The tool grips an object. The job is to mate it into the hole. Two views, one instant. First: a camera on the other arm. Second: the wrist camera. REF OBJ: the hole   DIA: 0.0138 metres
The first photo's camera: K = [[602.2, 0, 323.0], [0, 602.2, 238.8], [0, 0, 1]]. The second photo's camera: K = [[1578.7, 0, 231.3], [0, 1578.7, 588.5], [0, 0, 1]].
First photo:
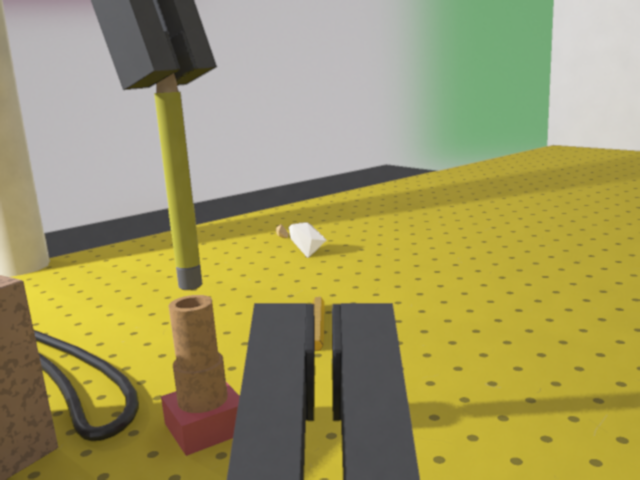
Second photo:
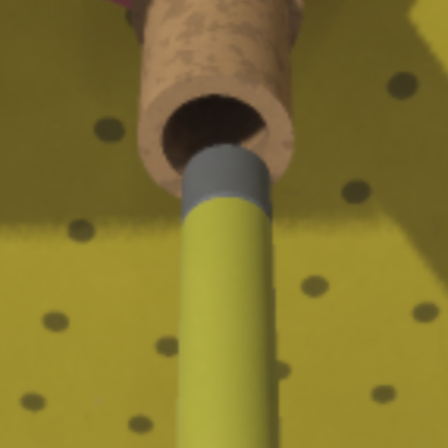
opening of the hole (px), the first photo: (190, 302)
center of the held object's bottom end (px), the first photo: (190, 287)
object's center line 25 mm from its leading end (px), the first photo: (184, 234)
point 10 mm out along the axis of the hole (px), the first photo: (187, 282)
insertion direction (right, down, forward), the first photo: [0.06, 0.96, 0.28]
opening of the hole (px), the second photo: (215, 141)
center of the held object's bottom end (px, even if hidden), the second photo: (226, 177)
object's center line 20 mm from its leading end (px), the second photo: (227, 283)
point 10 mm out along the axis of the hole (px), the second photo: (215, 190)
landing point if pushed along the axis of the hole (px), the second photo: (226, 142)
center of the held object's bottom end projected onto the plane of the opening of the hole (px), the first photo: (192, 301)
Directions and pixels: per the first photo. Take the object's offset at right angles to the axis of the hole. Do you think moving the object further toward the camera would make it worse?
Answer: No
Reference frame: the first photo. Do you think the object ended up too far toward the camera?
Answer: No
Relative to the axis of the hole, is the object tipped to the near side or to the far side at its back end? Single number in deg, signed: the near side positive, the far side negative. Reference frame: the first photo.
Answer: 0
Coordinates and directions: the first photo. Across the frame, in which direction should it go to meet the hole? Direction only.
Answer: left
